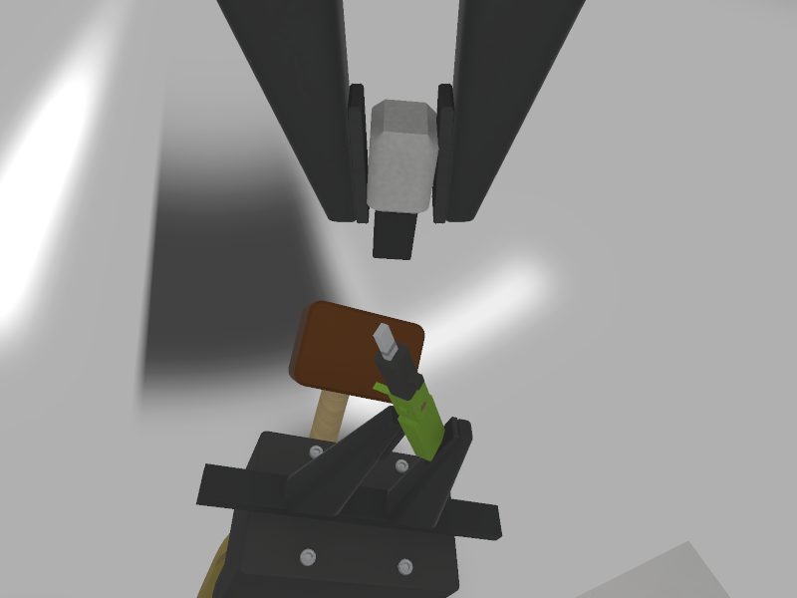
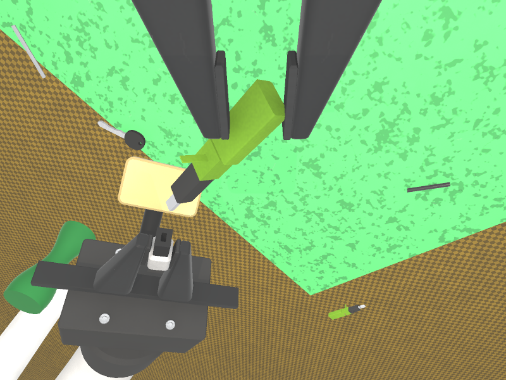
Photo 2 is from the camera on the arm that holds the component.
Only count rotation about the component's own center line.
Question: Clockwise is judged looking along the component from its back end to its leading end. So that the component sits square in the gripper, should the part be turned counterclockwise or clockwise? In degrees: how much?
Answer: 31.0° clockwise

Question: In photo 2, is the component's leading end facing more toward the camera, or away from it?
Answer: Away

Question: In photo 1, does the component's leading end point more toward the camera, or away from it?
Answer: Toward
